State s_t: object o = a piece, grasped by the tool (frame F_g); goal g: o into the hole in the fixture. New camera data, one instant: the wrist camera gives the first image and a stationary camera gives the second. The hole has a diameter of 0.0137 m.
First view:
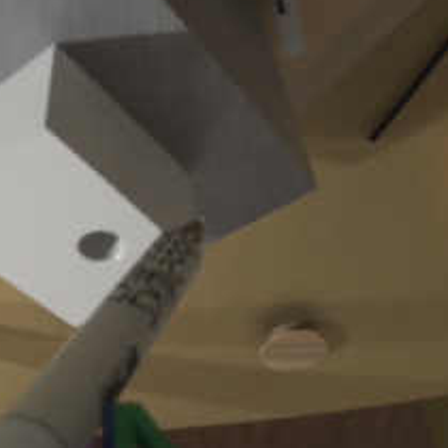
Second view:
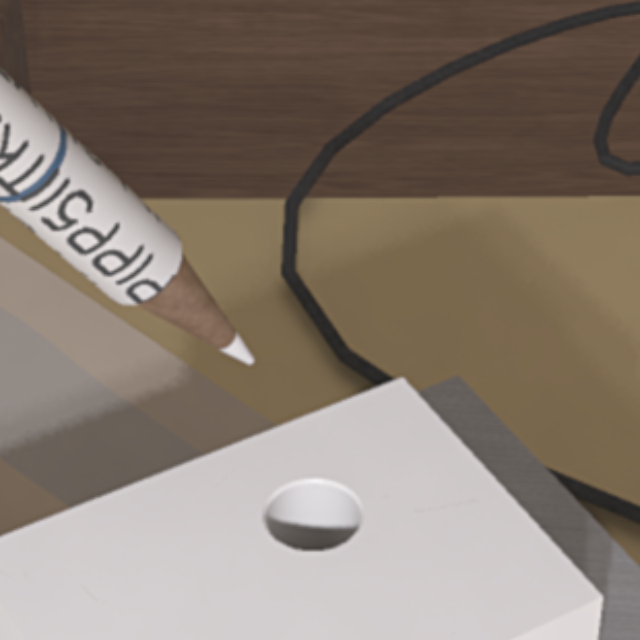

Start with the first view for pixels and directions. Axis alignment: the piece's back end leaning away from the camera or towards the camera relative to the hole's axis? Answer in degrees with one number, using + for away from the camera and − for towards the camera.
-29
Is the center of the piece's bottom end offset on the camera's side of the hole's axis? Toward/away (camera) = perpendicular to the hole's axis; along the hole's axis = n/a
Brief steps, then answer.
The first view: leading end at (202, 218), hole at (100, 247)
The second view: leading end at (250, 360), hole at (313, 514)
Let g be the gap along the axis, d the offset away from the first view's camera, and s the offset to the right in the first view
s ≈ 30.3 mm
In the first view it looks -8.8 mm out along the axis: 0.75 g + 0.66 d - 0.07 s = -8.8
In the second view it looks -9.4 mm across the axis (right is positive): 1.0 d + 0.1 s = -9.4
Solving: g = 2.0 mm, d = -12.4 mm
So: yes
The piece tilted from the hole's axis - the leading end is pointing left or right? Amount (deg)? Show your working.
Leading end at (202, 218)
50 mm back along its center line: (154, 284)
If it were straight, that would be at (217, 368)
The difference has a component of 63.3 px left
At about 4.33 px/mm, that's 63.3 / 4.33 = 14.6 mm
Its back end leans asin(14.6 / 50) = 17° that way, so its leading end points right
So: right, 17 degrees
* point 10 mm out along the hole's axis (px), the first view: (100, 272)
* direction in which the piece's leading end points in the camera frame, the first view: [0.40, -0.33, 0.86]
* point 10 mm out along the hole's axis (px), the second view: (312, 464)
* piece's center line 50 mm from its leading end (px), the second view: (57, 188)
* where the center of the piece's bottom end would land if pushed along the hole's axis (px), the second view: (250, 369)
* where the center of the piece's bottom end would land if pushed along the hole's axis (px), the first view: (201, 214)
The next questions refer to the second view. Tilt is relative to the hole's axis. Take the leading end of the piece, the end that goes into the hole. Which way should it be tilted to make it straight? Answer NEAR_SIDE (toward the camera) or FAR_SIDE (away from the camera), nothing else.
NEAR_SIDE
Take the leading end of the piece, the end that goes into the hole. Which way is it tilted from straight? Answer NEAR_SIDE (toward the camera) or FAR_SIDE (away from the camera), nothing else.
FAR_SIDE
